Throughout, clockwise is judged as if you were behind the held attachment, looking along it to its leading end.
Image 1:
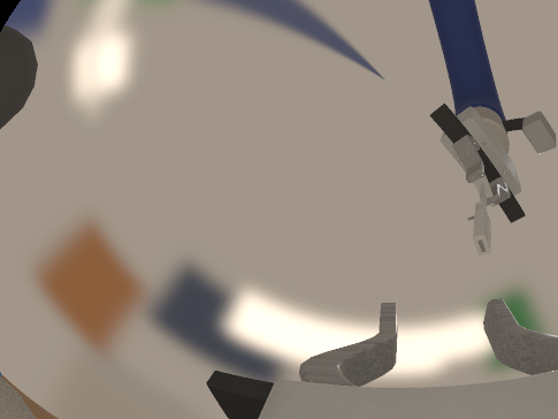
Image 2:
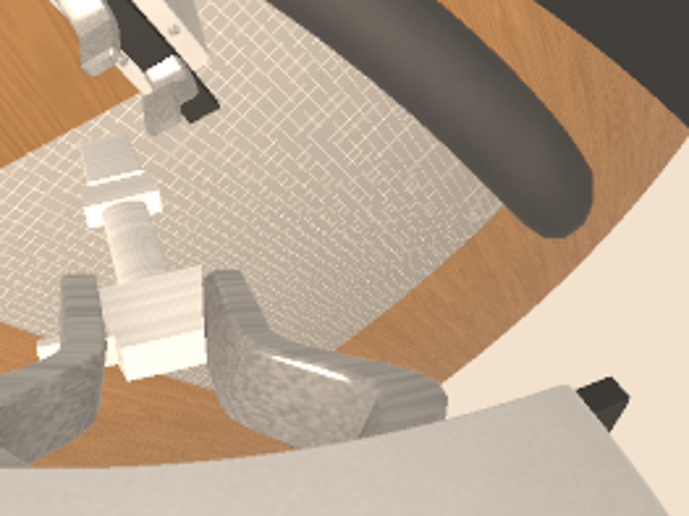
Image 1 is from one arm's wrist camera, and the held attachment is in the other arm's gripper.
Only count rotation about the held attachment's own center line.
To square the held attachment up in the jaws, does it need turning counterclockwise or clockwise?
clockwise
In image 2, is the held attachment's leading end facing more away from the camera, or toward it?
away
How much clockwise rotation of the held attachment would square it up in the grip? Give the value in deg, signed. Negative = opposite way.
14
